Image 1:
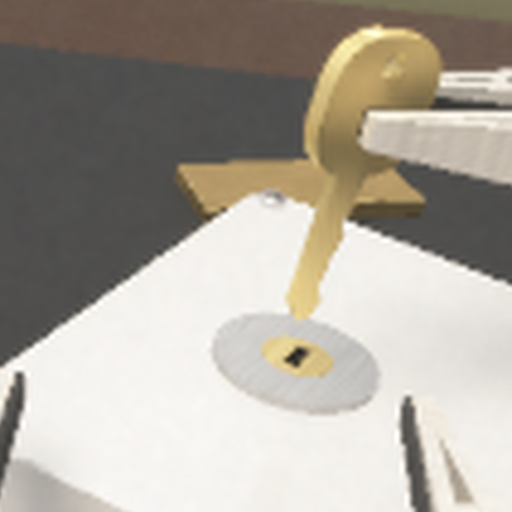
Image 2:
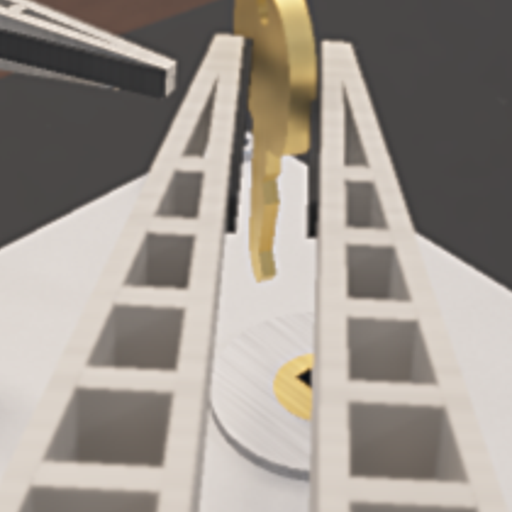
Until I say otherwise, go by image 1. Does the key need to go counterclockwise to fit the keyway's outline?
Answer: Yes
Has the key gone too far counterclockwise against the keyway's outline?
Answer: No
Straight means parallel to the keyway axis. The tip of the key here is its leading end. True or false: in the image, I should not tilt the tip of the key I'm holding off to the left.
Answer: True
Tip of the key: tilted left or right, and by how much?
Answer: Left by 4.0°
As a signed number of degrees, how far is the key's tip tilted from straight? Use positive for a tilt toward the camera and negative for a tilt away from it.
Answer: +2.4°
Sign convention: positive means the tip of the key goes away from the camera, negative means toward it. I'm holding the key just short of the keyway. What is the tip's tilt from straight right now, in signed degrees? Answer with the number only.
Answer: -2.4
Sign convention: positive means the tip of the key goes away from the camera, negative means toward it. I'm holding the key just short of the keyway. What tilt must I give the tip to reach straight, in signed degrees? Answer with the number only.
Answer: 2.4
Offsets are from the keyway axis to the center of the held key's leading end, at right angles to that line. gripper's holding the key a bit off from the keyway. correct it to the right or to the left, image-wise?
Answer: to the right
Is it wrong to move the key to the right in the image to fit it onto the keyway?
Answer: No
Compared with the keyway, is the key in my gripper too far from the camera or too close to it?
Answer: It's too close to the camera.
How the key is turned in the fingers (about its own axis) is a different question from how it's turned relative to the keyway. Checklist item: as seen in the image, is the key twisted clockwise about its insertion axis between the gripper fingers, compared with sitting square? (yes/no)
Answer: No
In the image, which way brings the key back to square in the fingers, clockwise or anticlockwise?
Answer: clockwise
